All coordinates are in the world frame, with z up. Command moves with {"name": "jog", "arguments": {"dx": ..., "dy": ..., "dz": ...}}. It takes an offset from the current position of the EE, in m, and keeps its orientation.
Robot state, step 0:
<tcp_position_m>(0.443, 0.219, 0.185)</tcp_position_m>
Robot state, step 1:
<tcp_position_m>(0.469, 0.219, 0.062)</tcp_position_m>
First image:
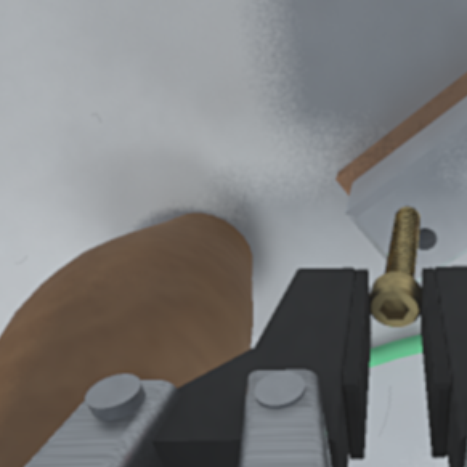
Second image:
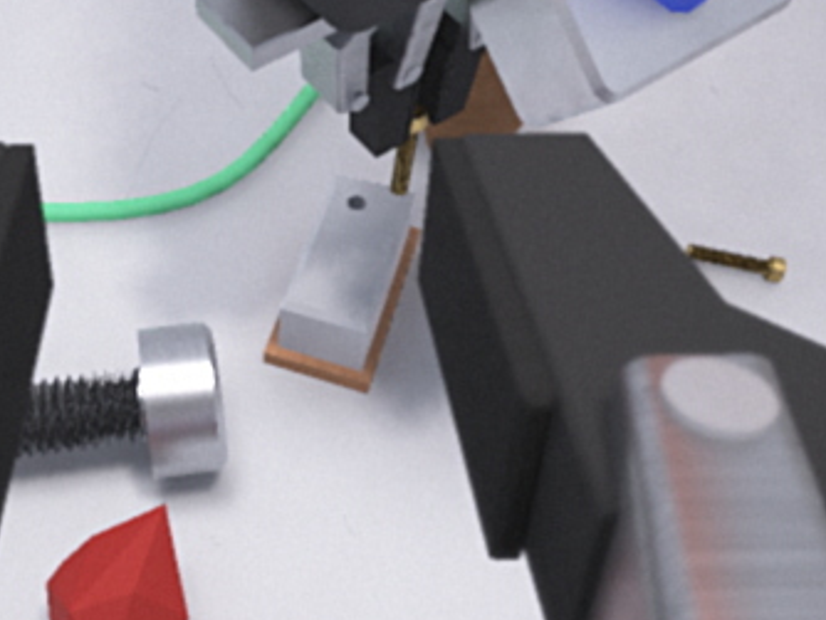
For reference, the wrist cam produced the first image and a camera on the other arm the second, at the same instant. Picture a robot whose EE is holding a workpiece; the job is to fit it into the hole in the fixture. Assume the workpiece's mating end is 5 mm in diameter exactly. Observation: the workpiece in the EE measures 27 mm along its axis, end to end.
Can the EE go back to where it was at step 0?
{"name": "jog", "arguments": {"dx": -0.026, "dy": 0.000, "dz": 0.123}}
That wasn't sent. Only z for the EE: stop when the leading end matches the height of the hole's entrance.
{"name": "jog", "arguments": {"dx": 0.000, "dy": 0.000, "dz": -0.014}}
